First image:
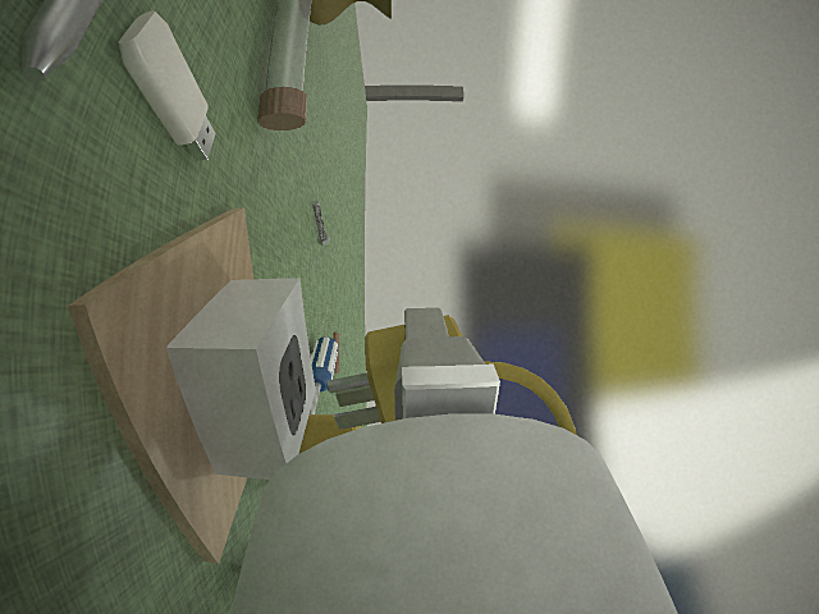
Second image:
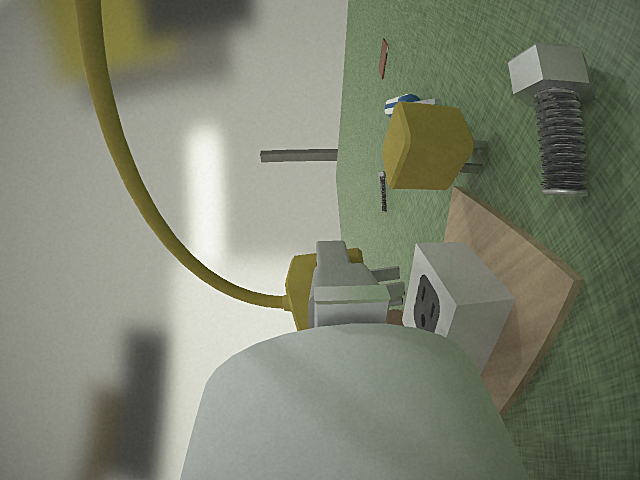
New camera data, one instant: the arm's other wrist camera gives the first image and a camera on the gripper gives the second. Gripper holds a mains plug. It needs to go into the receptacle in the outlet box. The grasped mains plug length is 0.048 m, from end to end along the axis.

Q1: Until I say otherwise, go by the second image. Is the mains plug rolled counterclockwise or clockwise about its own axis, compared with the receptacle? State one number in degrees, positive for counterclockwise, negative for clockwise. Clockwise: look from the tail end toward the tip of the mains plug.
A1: 1
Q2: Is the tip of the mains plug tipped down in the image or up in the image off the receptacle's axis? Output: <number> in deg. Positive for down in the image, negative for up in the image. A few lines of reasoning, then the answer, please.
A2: Tip at (402, 289)
30 mm back along its center line: (335, 297)
If it were straight, that would be at (335, 292)
The difference has a component of 5.3 px down in the image
At about 2.26 px/mm, that's 5.3 / 2.26 = 2.3 mm
Its tail end leans asin(2.3 / 30) = 4° that way, so its tip points up in the image
Answer: -4
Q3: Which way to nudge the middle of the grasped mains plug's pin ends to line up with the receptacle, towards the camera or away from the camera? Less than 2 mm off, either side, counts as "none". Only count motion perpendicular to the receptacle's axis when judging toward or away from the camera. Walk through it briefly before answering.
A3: The second image: tip at (402, 289), receptacle at (425, 311)
The first image: tip at (332, 399), receptacle at (294, 385)
Let g be the gap along the axis, d the offset away from the second image's camera, and s the offset downward in the second image
s ≈ -10.5 mm
In the second image it looks 9.8 mm out along the axis: 0.93 g + 0.36 d + 0.01 s = 9.8
In the first image it looks 5.2 mm across the axis (down is positive): -0.97 d - 0.26 s = 5.2
Solving: g = 11.6 mm, d = -2.5 mm
Answer: away
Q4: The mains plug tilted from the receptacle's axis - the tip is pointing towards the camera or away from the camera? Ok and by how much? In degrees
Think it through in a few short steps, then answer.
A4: If it were straight, the mains plug would be seen about 73° from end-on
It's seen about 83° from end-on
Its tail end leans 83 - 73 = 10° away from the camera, so its tip points towards the camera
Answer: towards, 10°
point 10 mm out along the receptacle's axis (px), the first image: (322, 385)
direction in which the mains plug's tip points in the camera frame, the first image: [-0.98, 0.21, -0.04]
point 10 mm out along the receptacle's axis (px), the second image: (405, 312)
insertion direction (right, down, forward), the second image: [1.00, -0.02, 0.03]
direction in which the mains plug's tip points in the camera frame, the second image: [0.98, -0.13, -0.12]
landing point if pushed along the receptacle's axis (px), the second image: (426, 288)
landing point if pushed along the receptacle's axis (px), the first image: (301, 399)
